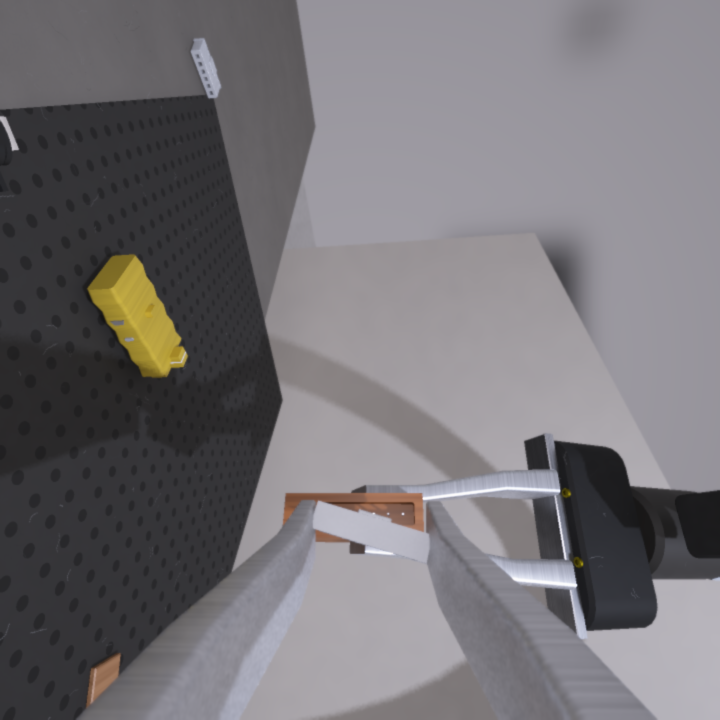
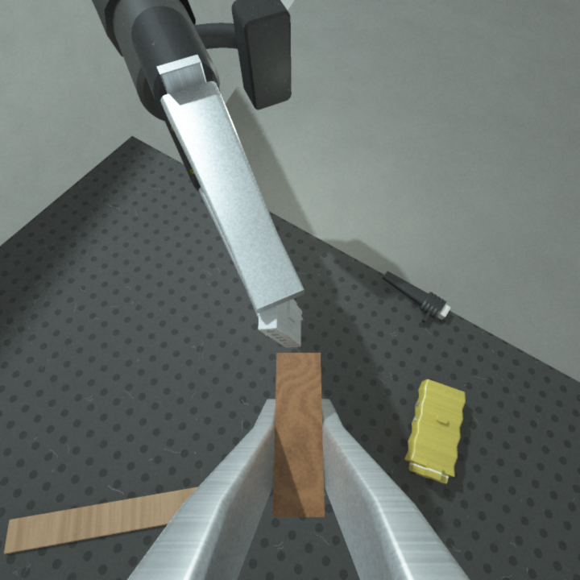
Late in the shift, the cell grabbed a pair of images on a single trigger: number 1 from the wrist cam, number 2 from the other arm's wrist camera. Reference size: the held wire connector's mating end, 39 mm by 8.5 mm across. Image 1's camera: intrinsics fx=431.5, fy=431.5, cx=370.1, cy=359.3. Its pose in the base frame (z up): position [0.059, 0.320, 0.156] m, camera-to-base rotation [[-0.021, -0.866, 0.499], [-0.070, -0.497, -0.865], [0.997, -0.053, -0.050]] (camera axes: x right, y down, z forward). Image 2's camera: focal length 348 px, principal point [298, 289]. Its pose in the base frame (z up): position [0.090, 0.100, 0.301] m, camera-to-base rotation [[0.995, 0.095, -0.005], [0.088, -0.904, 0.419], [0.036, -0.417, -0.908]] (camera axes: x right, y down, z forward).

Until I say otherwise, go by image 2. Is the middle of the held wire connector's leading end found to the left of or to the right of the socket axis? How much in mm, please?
left, 8.5 mm

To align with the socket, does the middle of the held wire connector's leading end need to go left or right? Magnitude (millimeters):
right, 8.5 mm

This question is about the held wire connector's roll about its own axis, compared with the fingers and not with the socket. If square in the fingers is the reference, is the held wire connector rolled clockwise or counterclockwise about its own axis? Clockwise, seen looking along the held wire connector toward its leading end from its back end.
clockwise

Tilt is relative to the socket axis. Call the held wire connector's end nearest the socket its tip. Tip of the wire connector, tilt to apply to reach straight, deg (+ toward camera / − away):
3°

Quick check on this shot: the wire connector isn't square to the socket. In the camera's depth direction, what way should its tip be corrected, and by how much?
Toward the camera, 3°

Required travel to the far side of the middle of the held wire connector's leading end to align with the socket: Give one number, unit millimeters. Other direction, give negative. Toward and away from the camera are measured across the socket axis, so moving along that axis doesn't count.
2.2

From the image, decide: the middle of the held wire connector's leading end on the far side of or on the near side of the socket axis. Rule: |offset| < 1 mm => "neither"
near side

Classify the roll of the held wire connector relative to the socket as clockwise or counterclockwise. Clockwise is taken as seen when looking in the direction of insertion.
clockwise
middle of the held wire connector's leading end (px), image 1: [370, 534]
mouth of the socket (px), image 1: [366, 513]
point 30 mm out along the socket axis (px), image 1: [361, 505]
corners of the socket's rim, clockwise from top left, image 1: [319, 501], [414, 502], [415, 525], [317, 524]
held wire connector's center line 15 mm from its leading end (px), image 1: [370, 531]
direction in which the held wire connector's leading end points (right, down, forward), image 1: [0.00, 0.42, 0.91]
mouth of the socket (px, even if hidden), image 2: [299, 364]
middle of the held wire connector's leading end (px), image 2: [281, 339]
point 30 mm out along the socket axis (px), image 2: [299, 303]
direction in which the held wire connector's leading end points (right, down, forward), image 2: [0.00, 0.93, -0.35]
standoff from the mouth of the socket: 11.3 mm
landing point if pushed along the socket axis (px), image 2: [281, 363]
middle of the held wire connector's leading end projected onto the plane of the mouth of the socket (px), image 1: [372, 535]

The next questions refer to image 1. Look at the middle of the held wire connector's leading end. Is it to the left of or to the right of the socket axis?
right

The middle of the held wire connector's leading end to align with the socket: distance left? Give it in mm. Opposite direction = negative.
2.3

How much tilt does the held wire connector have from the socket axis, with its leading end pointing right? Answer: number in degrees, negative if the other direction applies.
-3

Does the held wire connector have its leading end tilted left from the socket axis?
yes
